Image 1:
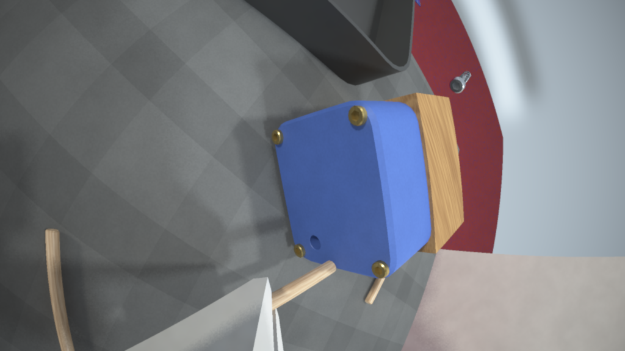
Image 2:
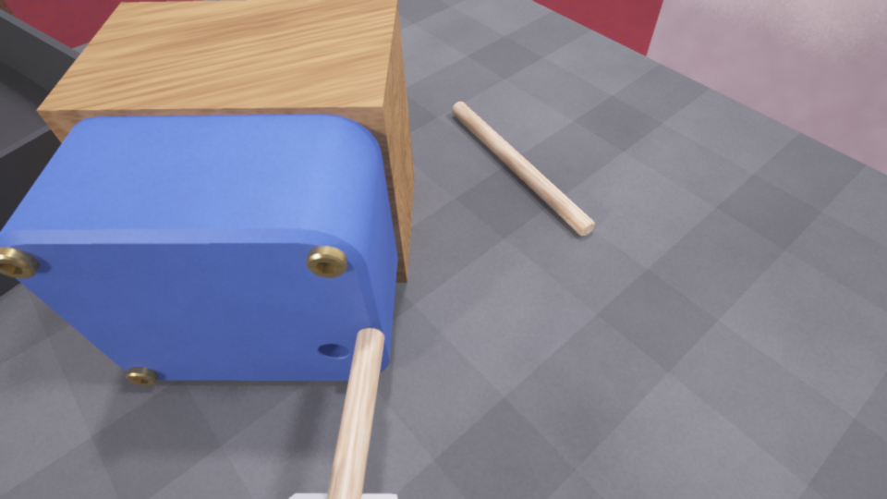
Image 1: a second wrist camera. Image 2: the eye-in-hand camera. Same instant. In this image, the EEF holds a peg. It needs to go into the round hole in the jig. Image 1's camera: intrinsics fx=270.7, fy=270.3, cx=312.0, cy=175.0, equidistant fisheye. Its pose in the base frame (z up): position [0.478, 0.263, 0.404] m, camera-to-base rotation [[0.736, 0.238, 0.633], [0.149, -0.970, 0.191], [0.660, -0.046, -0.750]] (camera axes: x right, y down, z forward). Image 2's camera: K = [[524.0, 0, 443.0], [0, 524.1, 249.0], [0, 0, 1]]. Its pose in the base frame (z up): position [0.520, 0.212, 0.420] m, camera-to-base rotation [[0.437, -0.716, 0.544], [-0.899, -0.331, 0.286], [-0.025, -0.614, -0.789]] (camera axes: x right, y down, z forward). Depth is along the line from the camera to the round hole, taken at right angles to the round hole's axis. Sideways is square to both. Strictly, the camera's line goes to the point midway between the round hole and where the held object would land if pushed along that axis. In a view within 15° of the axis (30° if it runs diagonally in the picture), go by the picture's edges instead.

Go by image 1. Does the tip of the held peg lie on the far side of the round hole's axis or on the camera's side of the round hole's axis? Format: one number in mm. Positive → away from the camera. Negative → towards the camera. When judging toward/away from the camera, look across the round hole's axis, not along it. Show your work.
Image 1: leading end at [331, 266], round hole at [314, 242]
Image 2: leading end at [371, 334], round hole at [334, 351]
Let g be the gap along the axis, d the offset away from image 1's camera, and s the offset downward in image 1
s ≈ 11.6 mm
In image 1 it looks -1.9 mm out along the axis: 0.81 g + 0.59 d - 0.04 s = -1.9
In image 2 it looks 6.5 mm across the axis (right is positive): 0.68 d + 0.73 s = 6.5
Solving: g = 0.3 mm, d = -2.9 mm
Answer: -2.9
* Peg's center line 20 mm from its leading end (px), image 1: [295, 287]
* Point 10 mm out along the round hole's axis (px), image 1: [296, 251]
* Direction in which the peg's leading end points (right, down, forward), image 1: [0.67, -0.16, 0.72]
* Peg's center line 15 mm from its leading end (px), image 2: [359, 406]
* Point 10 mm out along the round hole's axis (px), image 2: [326, 398]
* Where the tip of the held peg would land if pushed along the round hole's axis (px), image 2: [371, 332]
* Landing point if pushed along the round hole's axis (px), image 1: [332, 265]
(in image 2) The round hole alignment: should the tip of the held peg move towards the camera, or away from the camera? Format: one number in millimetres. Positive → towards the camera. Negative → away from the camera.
-9.8
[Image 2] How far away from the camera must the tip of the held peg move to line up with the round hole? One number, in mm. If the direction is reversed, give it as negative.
9.8
